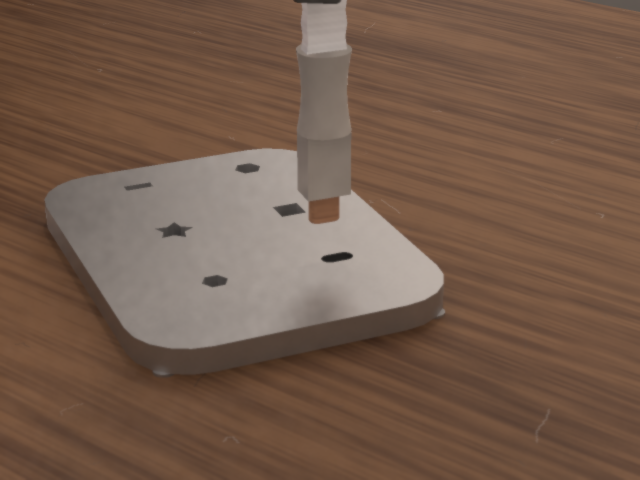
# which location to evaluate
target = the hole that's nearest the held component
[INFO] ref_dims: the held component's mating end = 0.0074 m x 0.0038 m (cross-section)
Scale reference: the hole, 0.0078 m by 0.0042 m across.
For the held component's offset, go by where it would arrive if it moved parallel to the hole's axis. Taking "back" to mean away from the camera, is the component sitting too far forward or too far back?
too far forward
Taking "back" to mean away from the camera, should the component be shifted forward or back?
back
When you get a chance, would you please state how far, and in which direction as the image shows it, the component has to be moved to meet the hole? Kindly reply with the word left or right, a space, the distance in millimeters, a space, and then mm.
right 3.0 mm
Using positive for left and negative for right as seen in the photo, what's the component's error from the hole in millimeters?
+3.0 mm
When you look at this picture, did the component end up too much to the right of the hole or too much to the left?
left
